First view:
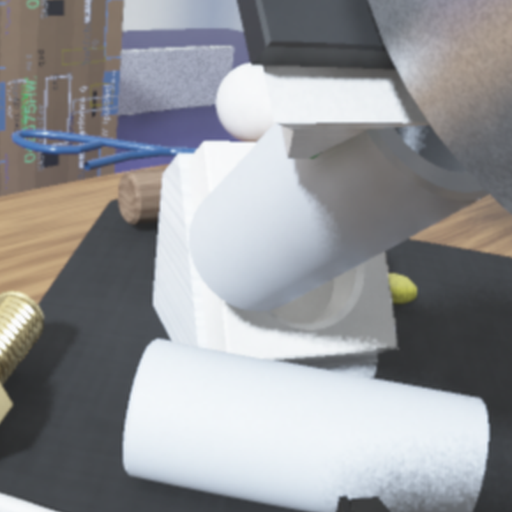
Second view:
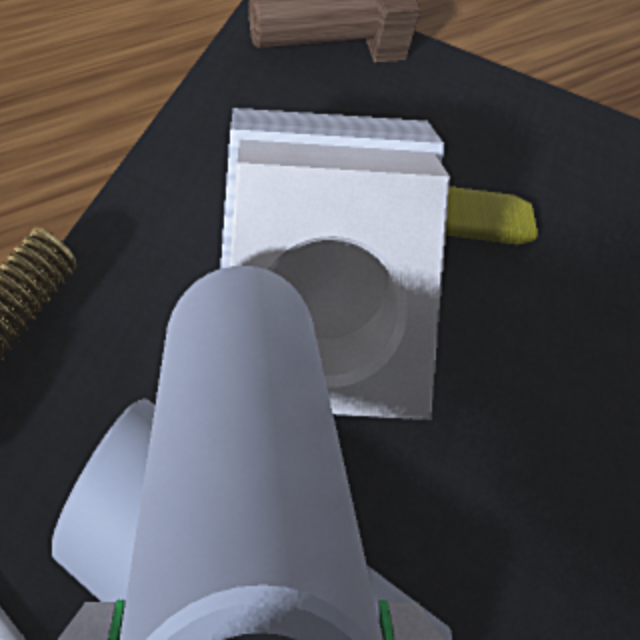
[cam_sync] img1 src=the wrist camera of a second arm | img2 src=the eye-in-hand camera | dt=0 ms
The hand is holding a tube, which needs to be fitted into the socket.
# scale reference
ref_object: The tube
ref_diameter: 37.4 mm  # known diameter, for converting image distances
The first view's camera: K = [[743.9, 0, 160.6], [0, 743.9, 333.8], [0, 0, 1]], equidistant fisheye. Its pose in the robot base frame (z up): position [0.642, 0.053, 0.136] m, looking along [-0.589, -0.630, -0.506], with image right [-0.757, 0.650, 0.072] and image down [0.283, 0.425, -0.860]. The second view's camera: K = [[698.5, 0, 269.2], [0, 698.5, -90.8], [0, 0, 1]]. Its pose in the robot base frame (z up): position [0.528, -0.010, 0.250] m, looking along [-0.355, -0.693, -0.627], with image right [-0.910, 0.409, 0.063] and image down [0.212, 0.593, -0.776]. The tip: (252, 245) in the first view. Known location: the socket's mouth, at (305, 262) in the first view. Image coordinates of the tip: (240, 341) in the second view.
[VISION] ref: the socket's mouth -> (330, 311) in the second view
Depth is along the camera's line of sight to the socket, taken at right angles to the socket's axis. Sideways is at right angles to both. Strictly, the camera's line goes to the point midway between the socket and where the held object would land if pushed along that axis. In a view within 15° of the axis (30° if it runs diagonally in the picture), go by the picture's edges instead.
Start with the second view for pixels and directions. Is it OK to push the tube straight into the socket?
Not yet. Swing the tube's rear end 3 deg left and 4 deg to the far side, pivoting on its tip. Move the tube 24 mm right and 5 mm to the far side. Then slide it straight in.
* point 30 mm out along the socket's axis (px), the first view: (351, 239)
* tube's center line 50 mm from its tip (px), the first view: (339, 178)
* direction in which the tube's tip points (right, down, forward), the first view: [-0.28, 0.19, 0.94]
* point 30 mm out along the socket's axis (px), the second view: (343, 388)
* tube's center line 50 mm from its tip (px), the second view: (245, 501)
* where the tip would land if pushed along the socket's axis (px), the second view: (242, 300)
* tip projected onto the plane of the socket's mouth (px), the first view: (231, 259)

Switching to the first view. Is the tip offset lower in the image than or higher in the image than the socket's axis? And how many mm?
higher, 12 mm
